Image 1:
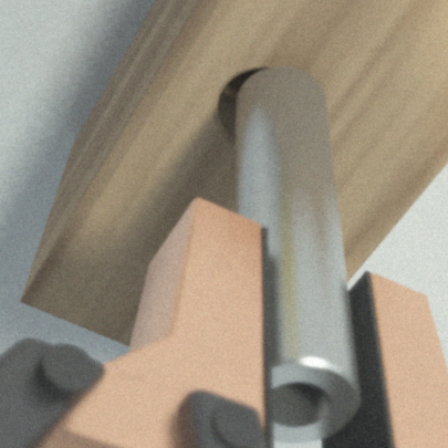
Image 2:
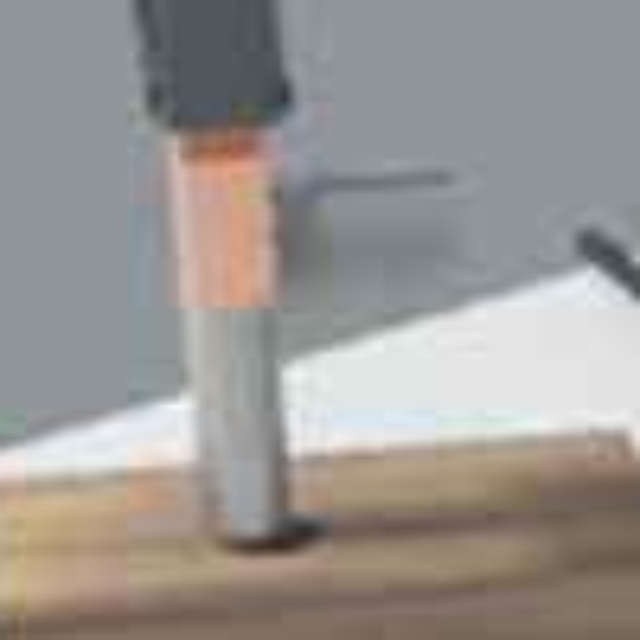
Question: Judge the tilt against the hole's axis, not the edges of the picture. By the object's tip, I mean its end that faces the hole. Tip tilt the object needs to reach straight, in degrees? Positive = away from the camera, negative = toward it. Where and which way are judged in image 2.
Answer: +3°
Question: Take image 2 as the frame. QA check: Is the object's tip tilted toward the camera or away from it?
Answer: The tip is tilted 3° toward the camera.
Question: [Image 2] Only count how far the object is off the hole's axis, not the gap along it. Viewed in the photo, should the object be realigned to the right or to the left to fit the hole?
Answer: Right
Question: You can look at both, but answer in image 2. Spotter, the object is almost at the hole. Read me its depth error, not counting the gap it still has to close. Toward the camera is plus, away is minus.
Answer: -1 mm
